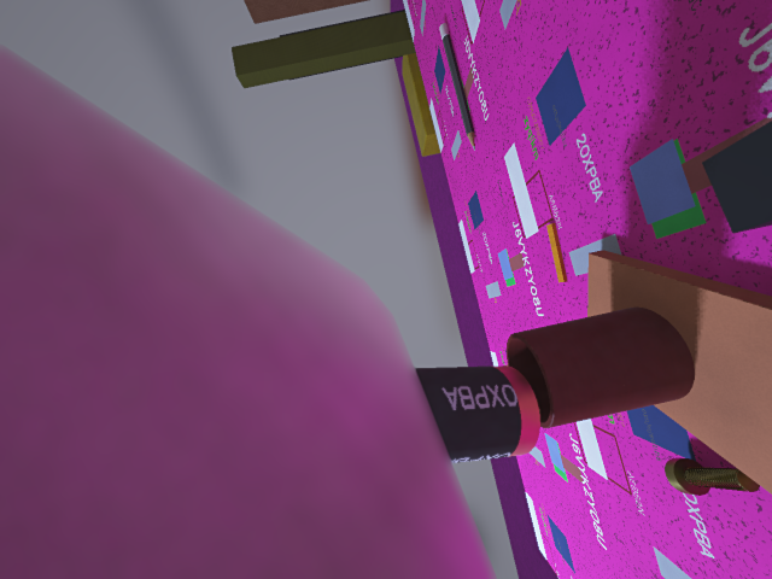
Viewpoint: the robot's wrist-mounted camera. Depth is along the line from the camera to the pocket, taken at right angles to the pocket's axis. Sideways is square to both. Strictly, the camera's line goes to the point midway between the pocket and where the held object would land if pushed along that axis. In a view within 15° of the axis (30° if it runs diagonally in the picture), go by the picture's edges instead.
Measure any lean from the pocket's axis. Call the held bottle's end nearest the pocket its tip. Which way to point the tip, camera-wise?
Toward the camera.
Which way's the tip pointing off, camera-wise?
Away from the camera.
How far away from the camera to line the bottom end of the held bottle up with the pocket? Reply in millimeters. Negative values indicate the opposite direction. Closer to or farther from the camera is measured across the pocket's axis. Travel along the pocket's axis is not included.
1
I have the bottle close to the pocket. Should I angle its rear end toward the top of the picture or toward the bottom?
Bottom
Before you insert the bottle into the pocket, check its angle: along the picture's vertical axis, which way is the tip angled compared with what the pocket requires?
Down
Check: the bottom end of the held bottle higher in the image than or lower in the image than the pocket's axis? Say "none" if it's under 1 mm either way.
lower
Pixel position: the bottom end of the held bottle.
[513, 408]
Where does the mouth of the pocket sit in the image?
[526, 379]
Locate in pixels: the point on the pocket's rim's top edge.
[511, 339]
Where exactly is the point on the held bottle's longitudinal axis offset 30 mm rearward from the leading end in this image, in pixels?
[456, 412]
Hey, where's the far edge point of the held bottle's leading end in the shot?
[492, 409]
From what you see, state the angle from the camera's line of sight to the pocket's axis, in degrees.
70°
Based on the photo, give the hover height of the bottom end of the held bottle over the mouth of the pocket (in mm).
11 mm
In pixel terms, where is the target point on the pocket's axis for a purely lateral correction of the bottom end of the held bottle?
[504, 383]
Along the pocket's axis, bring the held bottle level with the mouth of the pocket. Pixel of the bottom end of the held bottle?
[536, 403]
